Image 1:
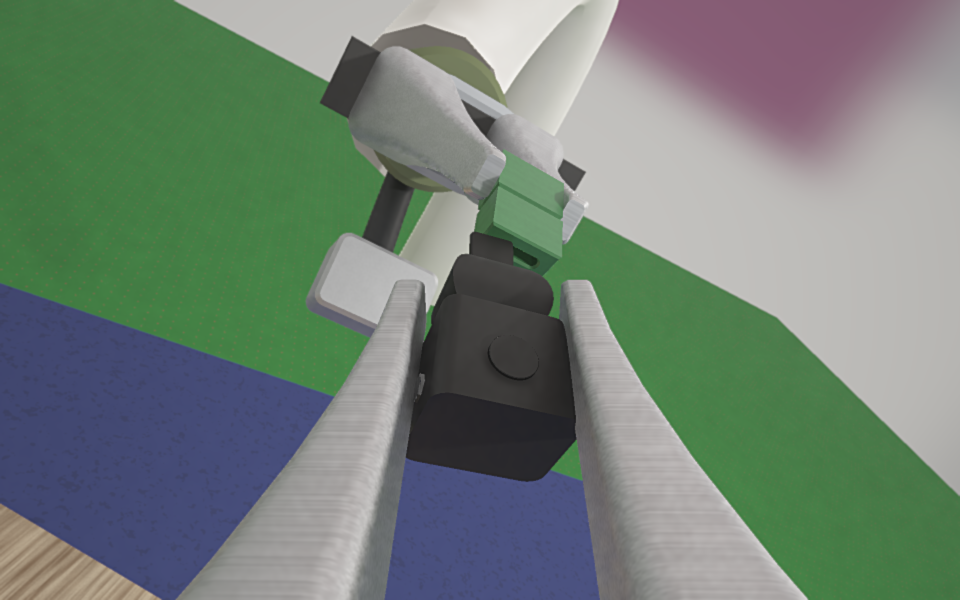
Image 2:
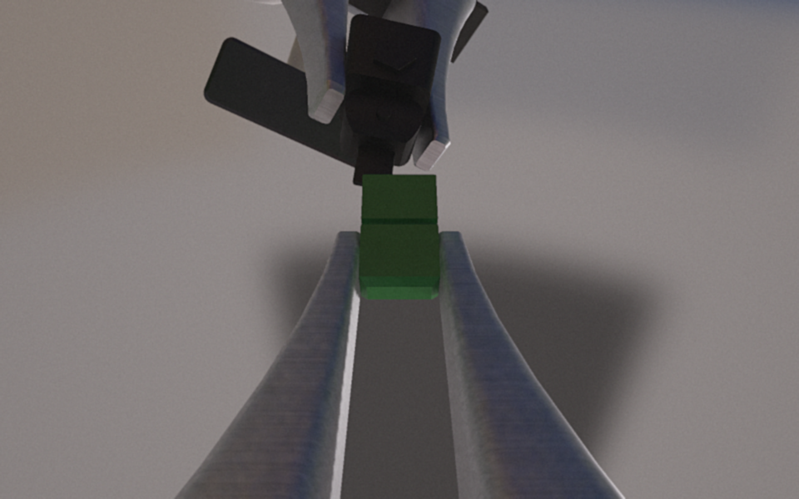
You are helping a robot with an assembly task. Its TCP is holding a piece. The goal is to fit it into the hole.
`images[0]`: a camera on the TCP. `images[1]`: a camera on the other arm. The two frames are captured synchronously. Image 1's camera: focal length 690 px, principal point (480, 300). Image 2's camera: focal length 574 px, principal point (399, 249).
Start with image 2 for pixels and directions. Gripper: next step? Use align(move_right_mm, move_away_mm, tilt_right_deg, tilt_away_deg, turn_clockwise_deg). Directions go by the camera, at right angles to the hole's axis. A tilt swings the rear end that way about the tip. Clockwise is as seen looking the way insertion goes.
align(5.6, -1.2, -5, -1, 11)
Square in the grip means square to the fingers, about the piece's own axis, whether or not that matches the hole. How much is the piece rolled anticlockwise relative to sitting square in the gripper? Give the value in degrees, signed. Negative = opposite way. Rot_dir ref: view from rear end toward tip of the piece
-20
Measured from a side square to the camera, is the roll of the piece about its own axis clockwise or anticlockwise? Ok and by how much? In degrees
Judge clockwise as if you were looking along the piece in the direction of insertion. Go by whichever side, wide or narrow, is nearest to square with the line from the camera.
anticlockwise, 3°
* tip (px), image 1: (491, 238)
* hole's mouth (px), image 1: (515, 254)
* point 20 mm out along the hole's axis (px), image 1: (507, 339)
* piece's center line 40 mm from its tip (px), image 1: (490, 440)
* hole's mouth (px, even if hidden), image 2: (399, 185)
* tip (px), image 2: (371, 186)
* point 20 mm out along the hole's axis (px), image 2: (399, 111)
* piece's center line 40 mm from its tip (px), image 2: (391, 53)
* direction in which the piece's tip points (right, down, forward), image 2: [-0.09, 0.85, -0.52]
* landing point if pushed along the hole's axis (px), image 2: (371, 188)
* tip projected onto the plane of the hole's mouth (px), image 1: (491, 237)
